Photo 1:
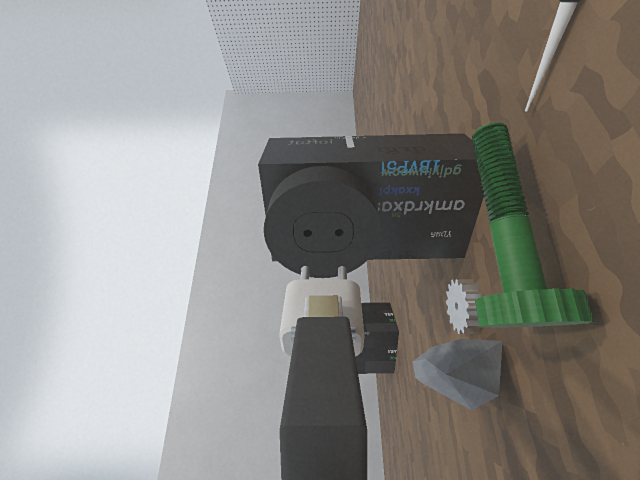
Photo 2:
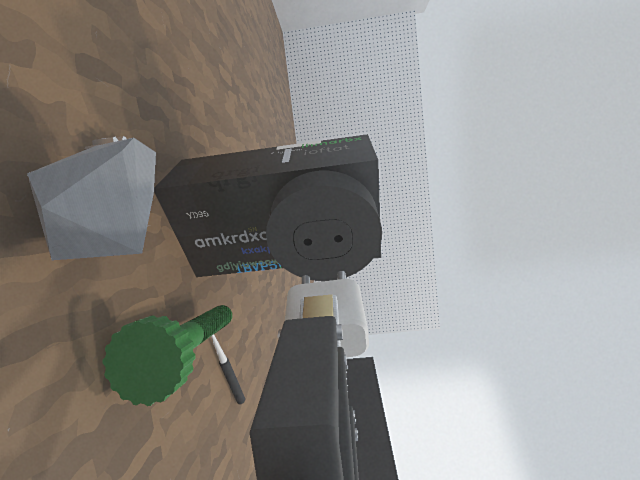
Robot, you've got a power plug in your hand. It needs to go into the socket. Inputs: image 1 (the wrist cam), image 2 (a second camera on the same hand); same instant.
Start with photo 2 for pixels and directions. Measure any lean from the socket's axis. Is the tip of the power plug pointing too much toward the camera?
No

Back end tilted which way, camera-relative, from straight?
Toward the camera.
